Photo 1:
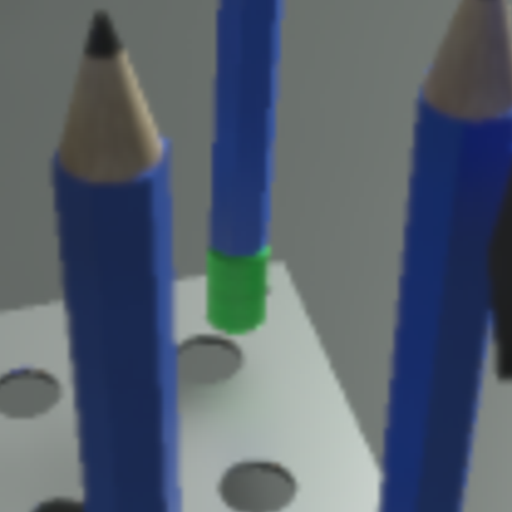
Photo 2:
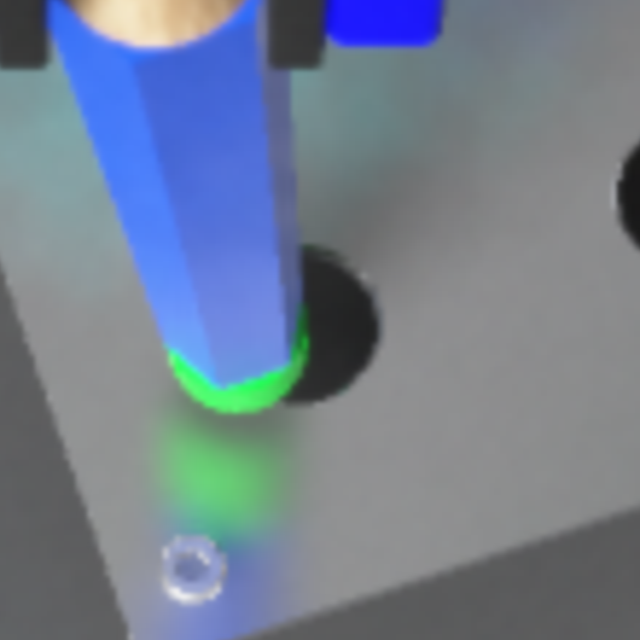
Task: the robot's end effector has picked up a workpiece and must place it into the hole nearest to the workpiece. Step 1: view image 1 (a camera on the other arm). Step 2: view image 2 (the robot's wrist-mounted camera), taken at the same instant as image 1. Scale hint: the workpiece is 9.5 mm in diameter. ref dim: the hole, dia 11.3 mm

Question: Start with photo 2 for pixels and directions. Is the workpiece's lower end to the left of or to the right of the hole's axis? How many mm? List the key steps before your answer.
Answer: Leading end at [238, 344], hole at [299, 323]
Gap along the axis ≈ 4.7 mm
Pushed straight in, it lands at [238, 367]
Its miss has a component of 59.2 px to the left
Scale that way ≈ 14.17 px/mm
Offset = 59.2 / 14.17 = 4.2 mm
Answer: left, 4.2 mm
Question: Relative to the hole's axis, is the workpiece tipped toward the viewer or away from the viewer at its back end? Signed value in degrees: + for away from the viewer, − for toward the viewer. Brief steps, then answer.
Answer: Leading end at [238, 344]
50 mm back along its center line: [217, 237]
If it were straight, that would be at [242, 46]
The difference has a component of 182.9 px toward the viewer
At about 16.63 px/mm, that's 182.9 / 16.63 = 11.0 mm
Its back end leans asin(11.0 / 50) = 13° that way, so its leading end points away from the viewer
Answer: -13
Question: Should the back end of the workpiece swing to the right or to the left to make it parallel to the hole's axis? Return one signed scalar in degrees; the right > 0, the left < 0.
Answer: 1
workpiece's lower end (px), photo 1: [234, 323]
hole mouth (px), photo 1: [206, 358]
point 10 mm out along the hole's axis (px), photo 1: [206, 309]
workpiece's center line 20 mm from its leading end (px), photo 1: [240, 204]
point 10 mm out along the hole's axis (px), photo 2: [302, 273]
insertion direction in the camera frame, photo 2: [0.02, 0.24, 0.97]
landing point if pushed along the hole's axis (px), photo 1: [234, 346]
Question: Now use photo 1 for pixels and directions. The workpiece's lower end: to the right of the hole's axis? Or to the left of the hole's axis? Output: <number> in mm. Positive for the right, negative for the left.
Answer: 4.5
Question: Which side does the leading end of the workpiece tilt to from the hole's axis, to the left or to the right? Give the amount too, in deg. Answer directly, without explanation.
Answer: left, 3°
